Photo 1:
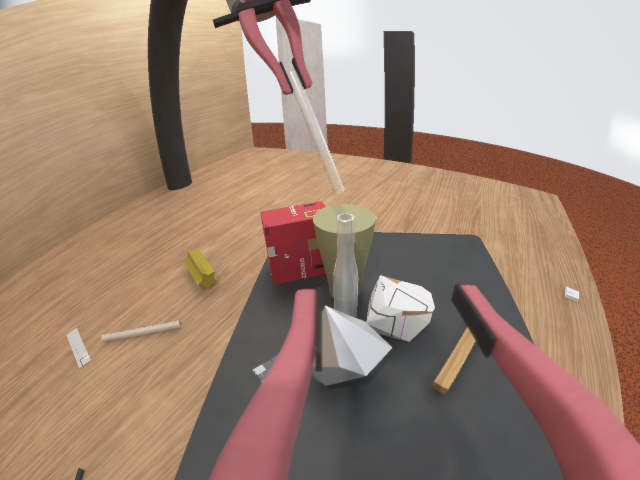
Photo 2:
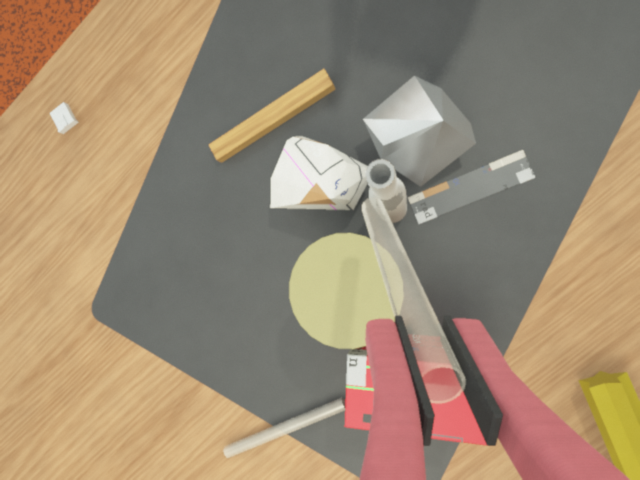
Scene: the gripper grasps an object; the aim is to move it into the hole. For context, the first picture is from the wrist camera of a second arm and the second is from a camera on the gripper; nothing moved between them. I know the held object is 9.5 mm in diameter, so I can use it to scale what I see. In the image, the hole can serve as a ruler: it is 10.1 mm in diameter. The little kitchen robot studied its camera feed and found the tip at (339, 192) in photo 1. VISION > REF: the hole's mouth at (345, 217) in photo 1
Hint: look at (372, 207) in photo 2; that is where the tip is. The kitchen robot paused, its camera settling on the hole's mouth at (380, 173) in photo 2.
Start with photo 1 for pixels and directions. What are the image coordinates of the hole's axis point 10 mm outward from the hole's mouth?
(345, 205)

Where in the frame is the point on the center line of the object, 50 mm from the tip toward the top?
(317, 136)

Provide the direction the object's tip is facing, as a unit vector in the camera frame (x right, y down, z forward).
[0.36, 0.92, 0.17]

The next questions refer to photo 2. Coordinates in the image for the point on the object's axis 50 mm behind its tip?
(390, 255)

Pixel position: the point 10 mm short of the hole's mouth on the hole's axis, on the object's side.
(378, 169)

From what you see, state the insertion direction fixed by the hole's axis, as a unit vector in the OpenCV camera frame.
[0.22, 0.03, 0.98]

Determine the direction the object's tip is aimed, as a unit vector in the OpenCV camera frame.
[0.00, -0.40, 0.92]

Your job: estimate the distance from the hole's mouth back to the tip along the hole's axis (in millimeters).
13.7 mm

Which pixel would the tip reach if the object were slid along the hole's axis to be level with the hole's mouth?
(375, 211)

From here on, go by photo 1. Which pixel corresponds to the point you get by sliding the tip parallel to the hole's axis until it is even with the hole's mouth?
(340, 207)

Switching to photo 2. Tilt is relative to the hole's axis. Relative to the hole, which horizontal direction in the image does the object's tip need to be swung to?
Right

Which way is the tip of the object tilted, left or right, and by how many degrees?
Left, 11.3 degrees

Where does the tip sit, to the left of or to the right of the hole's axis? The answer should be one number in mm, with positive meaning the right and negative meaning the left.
-2.5

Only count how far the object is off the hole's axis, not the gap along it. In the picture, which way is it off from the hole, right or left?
left

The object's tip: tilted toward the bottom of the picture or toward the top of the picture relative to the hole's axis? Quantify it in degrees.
up, 25.3°

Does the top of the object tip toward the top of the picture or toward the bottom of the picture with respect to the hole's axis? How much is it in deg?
down, 25.3°

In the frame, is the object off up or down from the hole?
down

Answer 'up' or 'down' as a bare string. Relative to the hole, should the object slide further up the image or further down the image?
up

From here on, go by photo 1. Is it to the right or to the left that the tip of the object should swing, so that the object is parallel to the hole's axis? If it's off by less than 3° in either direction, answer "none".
left

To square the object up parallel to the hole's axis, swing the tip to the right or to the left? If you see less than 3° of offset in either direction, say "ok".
left
